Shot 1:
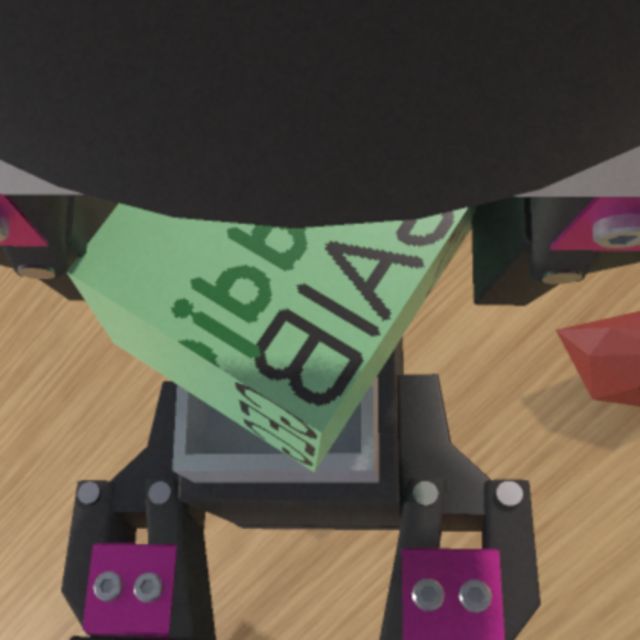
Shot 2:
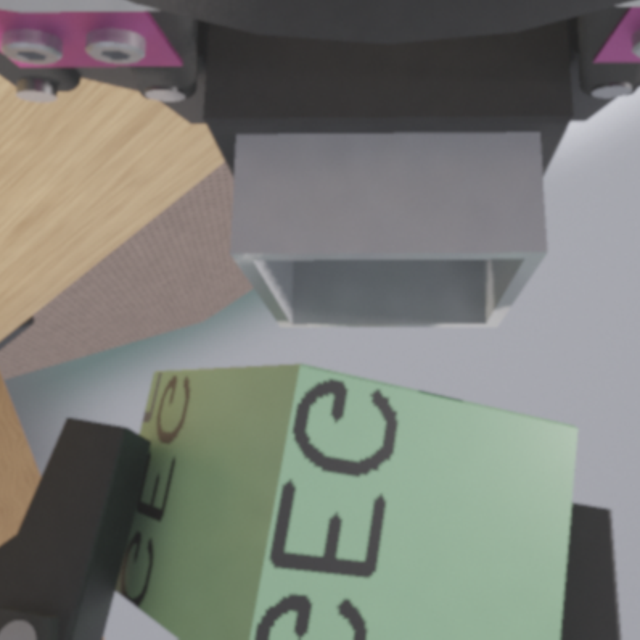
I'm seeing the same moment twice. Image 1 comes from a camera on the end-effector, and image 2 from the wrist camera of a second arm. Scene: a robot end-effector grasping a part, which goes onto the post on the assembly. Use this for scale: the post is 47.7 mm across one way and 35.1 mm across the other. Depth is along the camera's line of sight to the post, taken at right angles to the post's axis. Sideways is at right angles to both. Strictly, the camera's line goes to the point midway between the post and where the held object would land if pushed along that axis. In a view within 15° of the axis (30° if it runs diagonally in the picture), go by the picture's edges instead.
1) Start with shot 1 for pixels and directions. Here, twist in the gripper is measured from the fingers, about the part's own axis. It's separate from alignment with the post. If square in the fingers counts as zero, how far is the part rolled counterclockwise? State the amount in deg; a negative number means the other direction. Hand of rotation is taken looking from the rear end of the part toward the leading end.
-32

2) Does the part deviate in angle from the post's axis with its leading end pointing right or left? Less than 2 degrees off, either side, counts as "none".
left

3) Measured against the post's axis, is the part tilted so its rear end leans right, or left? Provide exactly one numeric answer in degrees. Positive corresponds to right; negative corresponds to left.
8

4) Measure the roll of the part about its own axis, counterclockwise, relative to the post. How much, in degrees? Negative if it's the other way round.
-32

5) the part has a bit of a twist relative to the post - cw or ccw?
cw

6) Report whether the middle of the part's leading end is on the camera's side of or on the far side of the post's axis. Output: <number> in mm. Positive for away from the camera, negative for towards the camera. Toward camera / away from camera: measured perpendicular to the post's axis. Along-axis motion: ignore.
3

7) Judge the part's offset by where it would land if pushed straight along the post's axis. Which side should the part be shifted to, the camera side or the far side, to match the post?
The camera side, 3 mm.

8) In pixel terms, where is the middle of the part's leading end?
(298, 280)

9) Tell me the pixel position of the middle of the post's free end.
(273, 337)

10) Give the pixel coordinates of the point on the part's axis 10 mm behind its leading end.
(299, 255)

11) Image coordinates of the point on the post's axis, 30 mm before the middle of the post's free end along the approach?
(236, 274)

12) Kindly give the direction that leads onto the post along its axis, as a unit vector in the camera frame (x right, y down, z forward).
[0.20, 0.27, 0.94]

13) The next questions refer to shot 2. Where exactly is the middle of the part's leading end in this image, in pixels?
(343, 395)

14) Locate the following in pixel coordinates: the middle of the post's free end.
(388, 297)

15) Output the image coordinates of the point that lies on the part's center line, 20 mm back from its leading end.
(317, 549)

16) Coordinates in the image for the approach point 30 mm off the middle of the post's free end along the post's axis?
(390, 534)

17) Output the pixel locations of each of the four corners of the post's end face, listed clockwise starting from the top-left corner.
(230, 254), (547, 252), (497, 326), (280, 327)

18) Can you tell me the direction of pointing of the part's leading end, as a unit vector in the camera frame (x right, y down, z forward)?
[0.16, -0.94, 0.30]

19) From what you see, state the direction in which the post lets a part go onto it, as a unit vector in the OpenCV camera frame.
[0.00, -0.95, 0.32]

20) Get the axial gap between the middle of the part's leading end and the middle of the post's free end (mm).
12

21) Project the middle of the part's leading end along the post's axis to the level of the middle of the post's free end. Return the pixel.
(344, 305)

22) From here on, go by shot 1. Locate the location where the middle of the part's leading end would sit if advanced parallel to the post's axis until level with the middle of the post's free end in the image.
(309, 305)
